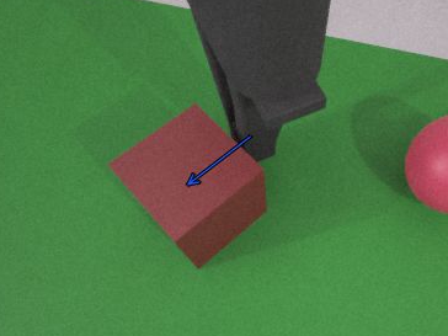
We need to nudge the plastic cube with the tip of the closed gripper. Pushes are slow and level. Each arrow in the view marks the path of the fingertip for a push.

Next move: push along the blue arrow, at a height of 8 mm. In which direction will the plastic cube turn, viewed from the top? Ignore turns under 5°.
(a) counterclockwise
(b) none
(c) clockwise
a
